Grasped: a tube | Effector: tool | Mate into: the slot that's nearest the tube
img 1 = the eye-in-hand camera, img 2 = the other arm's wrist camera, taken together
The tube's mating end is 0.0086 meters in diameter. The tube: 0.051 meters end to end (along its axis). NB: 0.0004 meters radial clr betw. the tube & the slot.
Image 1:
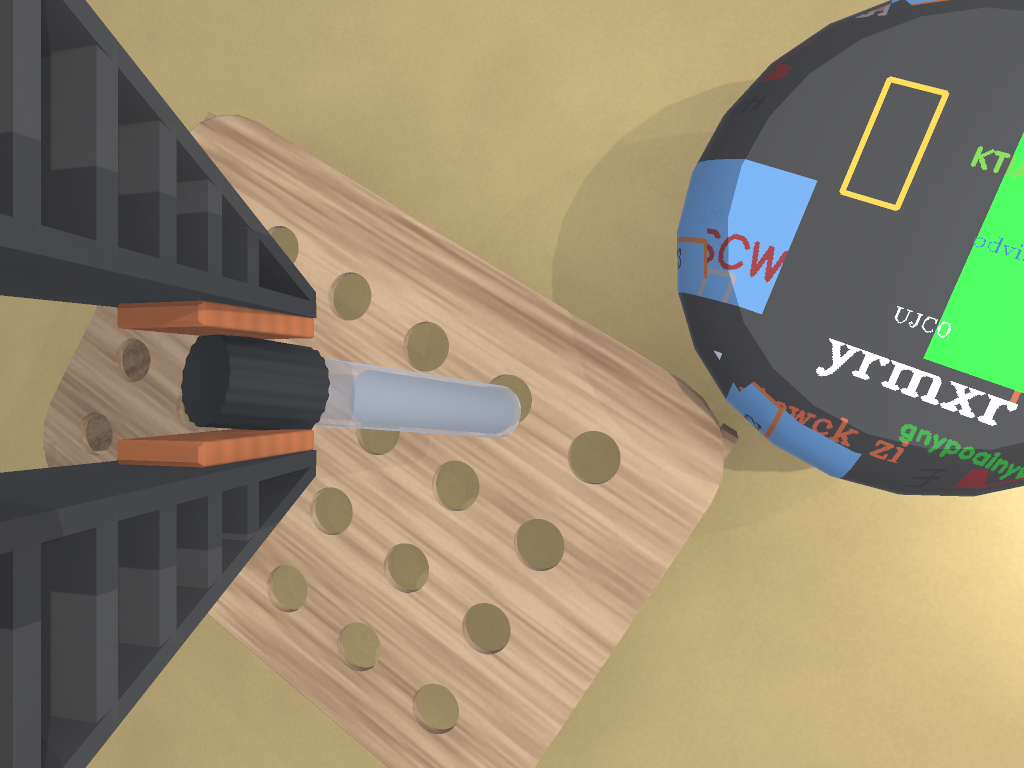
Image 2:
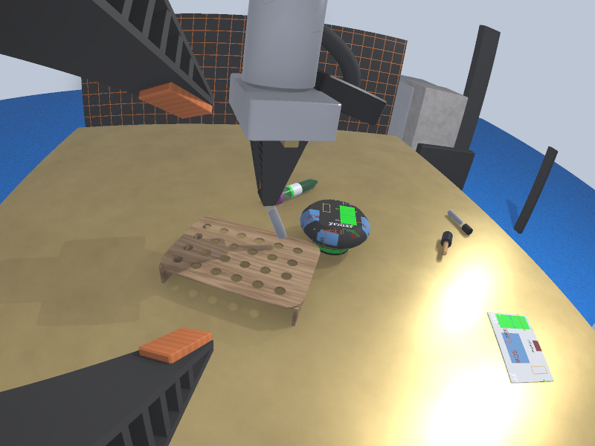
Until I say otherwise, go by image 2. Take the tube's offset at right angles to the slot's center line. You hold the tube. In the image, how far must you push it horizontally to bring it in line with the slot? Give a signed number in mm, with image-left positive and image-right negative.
+3.0 mm
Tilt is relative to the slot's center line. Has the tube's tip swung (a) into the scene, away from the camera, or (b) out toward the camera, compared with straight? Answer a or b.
a
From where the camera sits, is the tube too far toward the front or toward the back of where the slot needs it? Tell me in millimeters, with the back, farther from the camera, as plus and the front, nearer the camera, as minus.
-0.8 mm
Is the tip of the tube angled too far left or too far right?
Too far right
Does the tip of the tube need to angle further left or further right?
Further left
